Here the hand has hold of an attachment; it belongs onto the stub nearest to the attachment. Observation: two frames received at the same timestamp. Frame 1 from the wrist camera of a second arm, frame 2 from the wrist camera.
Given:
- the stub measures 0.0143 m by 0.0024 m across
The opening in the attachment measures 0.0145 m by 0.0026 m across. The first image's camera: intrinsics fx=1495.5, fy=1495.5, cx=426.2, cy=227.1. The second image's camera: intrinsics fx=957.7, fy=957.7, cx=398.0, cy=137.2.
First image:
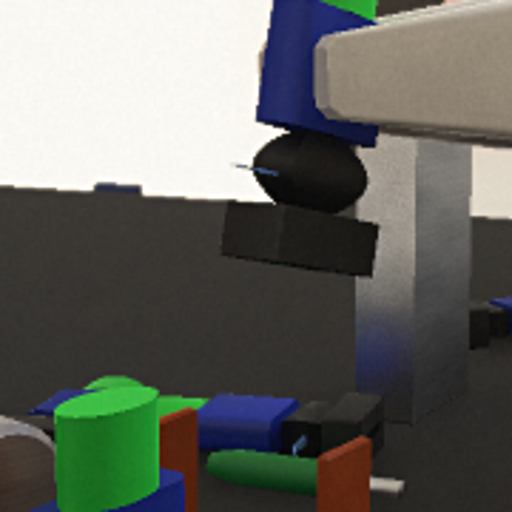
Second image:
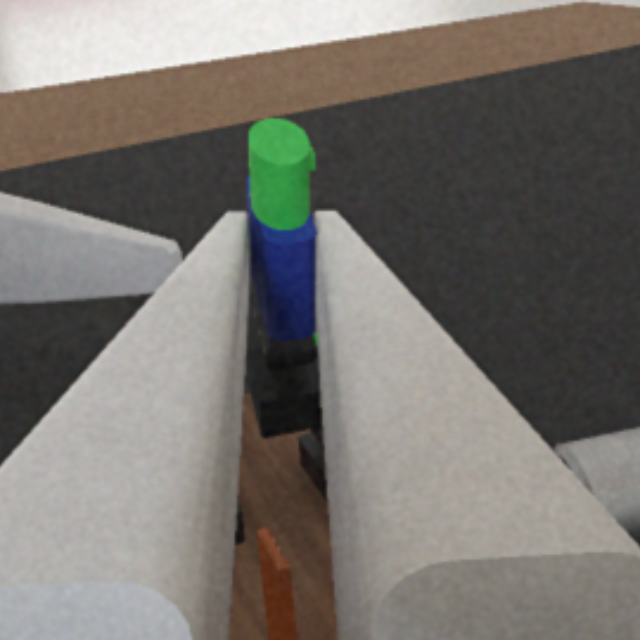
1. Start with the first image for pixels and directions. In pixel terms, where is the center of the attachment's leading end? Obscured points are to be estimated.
[297, 267]
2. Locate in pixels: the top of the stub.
[344, 445]
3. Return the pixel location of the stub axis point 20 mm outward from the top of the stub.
[345, 335]
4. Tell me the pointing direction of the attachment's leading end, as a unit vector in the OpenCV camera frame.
[-0.14, 0.99, -0.06]
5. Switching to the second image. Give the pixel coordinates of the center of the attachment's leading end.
[284, 389]
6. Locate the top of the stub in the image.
[272, 545]
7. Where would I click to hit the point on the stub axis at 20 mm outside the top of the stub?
[263, 462]
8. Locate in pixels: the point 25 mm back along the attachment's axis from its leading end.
[282, 291]
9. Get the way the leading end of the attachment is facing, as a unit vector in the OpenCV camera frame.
[-0.04, 0.89, 0.46]
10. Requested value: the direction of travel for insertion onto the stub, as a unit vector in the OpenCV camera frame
[0.06, 0.96, 0.26]
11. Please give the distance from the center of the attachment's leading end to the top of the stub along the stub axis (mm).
32.3 mm
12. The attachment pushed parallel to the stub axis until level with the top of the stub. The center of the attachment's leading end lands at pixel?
[297, 523]
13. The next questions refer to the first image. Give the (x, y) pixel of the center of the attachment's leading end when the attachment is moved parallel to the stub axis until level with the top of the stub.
[297, 446]
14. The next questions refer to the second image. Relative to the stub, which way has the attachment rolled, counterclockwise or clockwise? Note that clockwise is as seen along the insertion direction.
Clockwise
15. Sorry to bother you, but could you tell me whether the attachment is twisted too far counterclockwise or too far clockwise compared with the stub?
Clockwise
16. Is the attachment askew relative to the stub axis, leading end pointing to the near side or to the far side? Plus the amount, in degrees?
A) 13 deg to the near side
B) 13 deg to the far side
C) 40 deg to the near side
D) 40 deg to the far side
B
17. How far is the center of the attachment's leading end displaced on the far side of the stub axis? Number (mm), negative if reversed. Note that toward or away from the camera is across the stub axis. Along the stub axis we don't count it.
6.2
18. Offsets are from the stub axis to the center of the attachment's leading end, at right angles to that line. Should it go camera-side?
Yes.
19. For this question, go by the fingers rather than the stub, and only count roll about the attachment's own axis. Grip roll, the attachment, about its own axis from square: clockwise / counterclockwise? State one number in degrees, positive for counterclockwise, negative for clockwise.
11
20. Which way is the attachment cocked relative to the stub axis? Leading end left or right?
Left
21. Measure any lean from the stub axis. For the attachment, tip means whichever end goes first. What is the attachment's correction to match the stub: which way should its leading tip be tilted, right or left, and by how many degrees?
Right, 3 degrees
